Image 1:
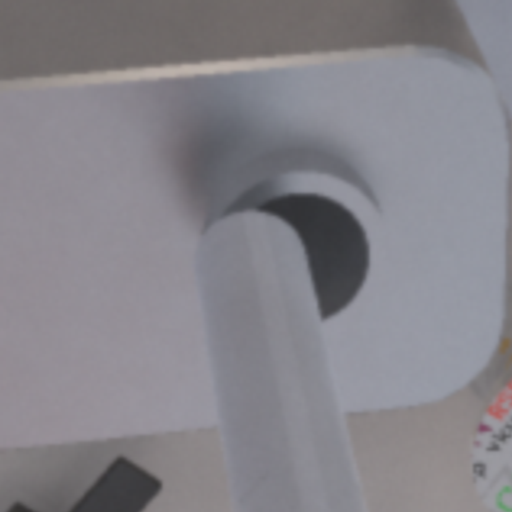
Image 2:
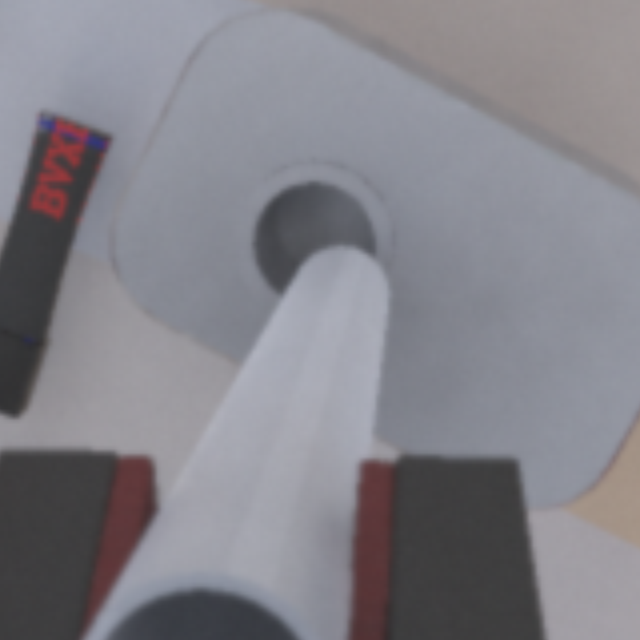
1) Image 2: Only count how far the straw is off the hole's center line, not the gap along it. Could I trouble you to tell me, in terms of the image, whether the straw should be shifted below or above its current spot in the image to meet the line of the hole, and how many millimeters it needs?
Above, 4.8 mm
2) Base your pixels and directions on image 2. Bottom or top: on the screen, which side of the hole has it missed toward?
bottom
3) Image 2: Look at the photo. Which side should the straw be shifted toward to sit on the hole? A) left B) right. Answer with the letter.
A
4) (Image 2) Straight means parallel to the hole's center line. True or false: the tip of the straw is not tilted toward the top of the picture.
True
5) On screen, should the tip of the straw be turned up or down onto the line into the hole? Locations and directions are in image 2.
up
